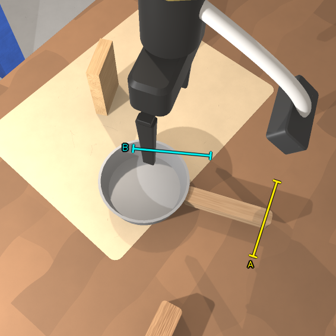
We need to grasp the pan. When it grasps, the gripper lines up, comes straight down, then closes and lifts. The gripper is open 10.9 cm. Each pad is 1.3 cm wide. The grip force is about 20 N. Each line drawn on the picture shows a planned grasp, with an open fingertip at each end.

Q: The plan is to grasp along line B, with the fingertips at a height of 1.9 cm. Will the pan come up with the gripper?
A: No.
